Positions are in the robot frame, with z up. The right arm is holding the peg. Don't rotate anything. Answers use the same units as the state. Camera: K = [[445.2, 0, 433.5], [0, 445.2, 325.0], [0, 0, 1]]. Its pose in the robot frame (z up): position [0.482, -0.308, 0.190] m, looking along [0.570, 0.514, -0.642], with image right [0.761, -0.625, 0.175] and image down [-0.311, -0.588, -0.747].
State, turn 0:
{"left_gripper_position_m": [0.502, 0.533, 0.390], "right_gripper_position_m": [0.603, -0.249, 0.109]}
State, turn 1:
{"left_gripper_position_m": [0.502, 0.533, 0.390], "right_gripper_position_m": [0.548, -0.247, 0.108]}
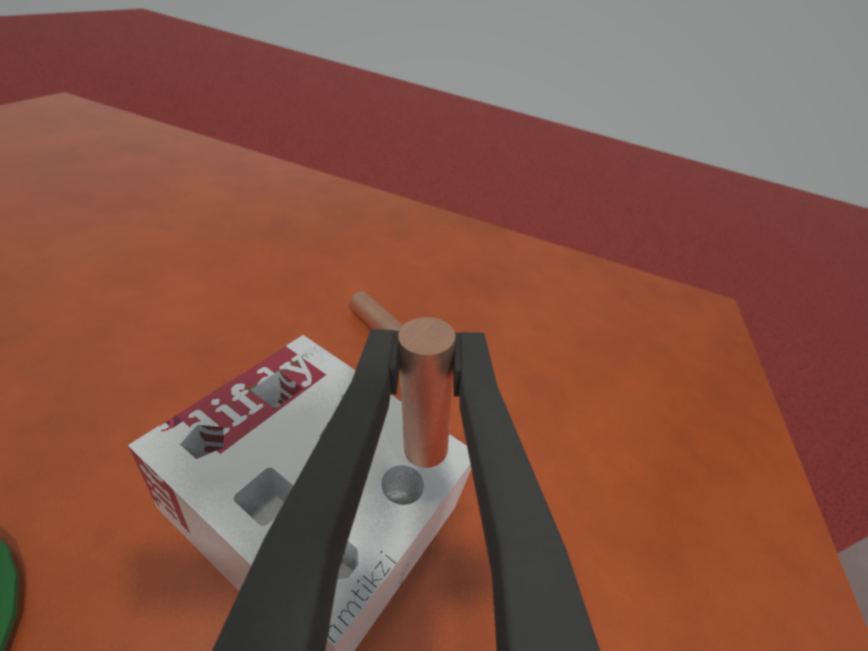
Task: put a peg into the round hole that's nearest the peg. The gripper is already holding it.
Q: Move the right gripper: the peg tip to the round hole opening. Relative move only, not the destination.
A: [-0.004, 0.002, -0.022]
